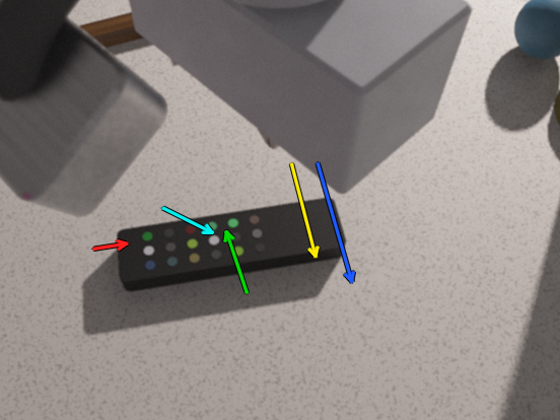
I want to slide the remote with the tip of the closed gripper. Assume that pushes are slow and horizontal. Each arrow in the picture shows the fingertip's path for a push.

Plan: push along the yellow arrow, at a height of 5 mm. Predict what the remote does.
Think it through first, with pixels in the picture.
The push goes from (291, 164) to (315, 256).
In the picture, it goes mostly down.
The center of mass is at (230, 243).
The push's line passes right of the center of mass.
Pushing down, right of the center of mass, turns it clockwise.
Answer: It slides, and turns clockwise by about 25° (seen from above).
